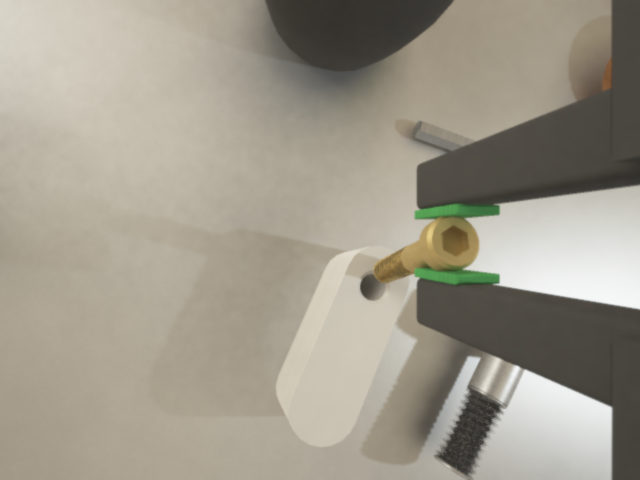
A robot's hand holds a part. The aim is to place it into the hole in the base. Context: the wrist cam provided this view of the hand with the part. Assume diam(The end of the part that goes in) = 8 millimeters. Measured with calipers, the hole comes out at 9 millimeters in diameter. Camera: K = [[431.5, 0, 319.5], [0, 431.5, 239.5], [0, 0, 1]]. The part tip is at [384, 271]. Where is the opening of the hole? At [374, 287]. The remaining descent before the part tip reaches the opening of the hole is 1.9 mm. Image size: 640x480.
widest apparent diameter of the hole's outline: 28 px
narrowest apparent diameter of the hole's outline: 26 px
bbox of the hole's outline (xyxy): [360, 273, 387, 301]
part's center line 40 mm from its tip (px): [439, 248]
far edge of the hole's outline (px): [386, 286]
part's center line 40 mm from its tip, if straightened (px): [447, 267]
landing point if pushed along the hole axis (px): [382, 271]
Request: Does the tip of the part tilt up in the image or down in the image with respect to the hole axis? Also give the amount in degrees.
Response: down, 7°
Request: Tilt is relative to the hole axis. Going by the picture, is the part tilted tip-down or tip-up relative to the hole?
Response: tip-down
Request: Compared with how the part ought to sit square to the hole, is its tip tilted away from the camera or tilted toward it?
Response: Away from the camera
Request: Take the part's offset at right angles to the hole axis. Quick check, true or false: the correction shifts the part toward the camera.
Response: True
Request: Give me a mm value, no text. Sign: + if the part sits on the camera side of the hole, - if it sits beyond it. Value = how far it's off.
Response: -3.0
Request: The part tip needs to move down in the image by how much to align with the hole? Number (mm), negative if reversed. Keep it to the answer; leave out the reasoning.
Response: 5.1
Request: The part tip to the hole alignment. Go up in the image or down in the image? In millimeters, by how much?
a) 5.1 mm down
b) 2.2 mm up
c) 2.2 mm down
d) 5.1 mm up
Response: a
